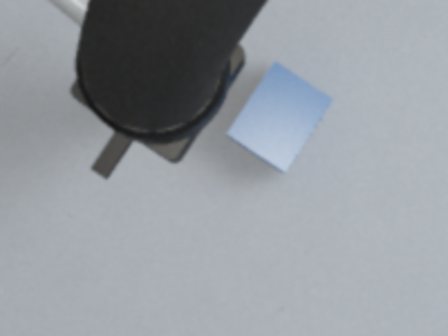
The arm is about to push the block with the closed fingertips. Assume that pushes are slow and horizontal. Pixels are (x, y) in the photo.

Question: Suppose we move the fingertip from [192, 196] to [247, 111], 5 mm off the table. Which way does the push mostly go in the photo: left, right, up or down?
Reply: up

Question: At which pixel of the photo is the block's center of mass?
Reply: [279, 117]

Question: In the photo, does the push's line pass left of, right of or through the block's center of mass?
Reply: Left of it

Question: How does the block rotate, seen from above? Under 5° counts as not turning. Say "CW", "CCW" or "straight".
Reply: CW
